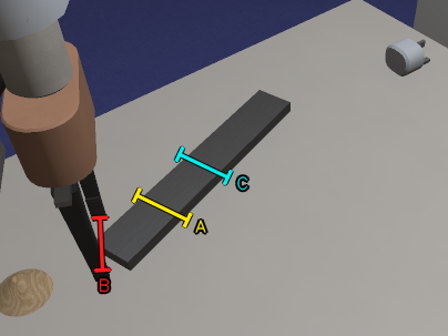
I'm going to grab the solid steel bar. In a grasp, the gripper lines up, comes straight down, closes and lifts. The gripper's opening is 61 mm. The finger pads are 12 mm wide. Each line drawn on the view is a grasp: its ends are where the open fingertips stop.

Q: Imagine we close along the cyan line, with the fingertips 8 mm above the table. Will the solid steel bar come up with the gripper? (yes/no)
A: yes
